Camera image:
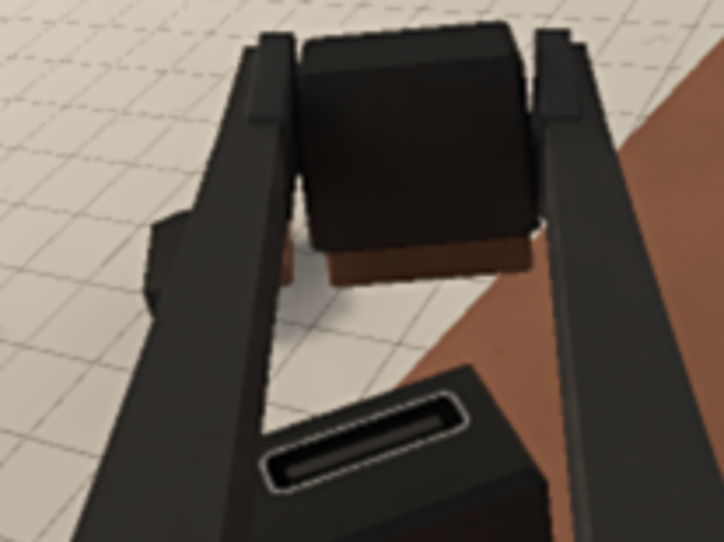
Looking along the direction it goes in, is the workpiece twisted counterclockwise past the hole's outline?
No.
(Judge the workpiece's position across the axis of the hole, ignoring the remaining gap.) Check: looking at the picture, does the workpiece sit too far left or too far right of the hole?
Too far right
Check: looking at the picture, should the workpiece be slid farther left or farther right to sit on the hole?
Farther left
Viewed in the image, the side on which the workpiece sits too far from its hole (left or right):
Right
